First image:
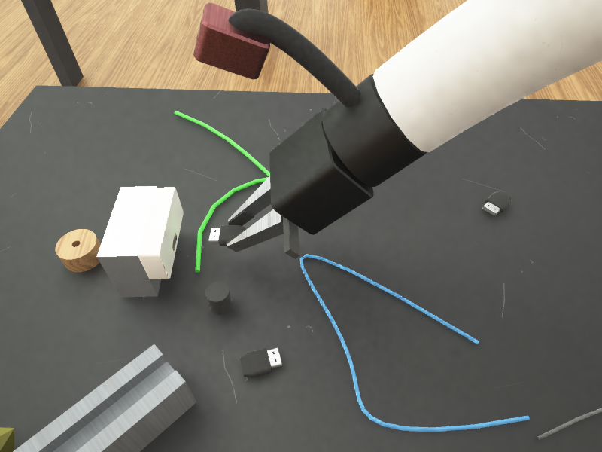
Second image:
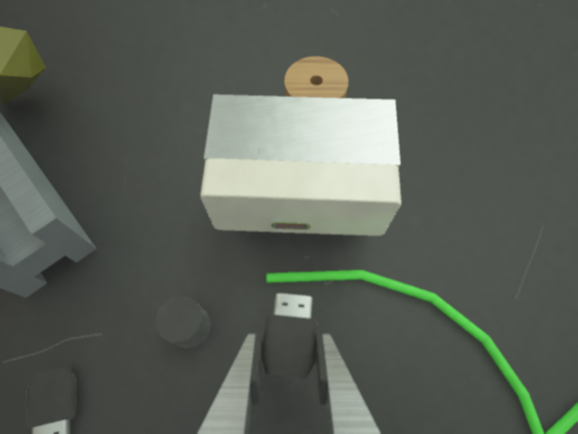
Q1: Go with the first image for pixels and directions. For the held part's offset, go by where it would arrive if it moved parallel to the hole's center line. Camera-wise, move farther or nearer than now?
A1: Farther

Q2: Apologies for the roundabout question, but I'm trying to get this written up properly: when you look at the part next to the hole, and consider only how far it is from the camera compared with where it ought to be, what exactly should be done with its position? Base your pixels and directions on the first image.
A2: Move it farther from the camera

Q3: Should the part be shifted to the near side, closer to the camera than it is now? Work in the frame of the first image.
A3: No

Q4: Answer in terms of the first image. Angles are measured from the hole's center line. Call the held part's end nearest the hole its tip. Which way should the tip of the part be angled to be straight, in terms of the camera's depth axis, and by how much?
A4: Toward the camera, 4.4°

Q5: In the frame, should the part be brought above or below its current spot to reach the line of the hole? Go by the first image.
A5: Below
